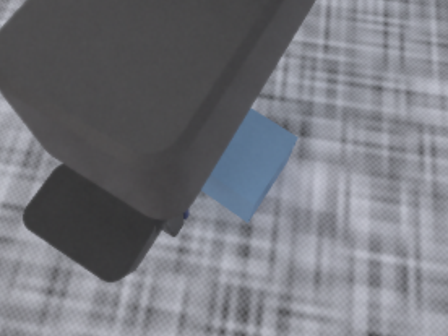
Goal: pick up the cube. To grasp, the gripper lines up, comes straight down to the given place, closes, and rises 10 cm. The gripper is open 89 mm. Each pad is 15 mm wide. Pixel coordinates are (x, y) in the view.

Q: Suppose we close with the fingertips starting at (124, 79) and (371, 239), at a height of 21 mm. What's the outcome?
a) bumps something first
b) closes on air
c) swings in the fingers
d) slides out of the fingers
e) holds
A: e
